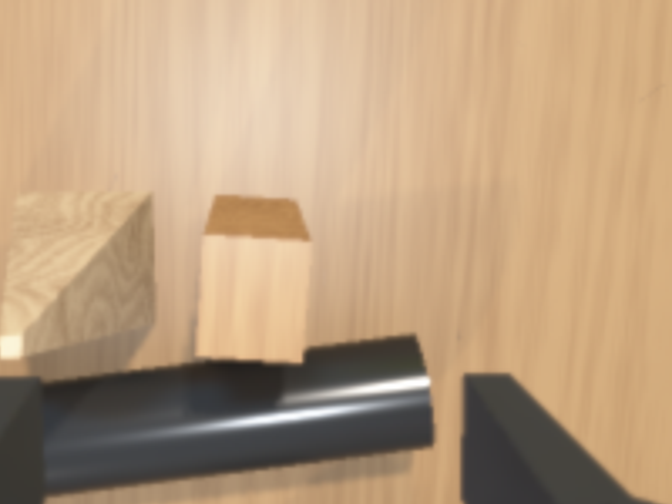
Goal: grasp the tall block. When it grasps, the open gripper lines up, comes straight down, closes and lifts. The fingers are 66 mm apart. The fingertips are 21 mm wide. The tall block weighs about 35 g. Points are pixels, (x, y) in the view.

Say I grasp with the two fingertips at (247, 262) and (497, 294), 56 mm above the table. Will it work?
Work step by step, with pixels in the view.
Way in: a finger hits the tall block at (239, 320).
Answer: No
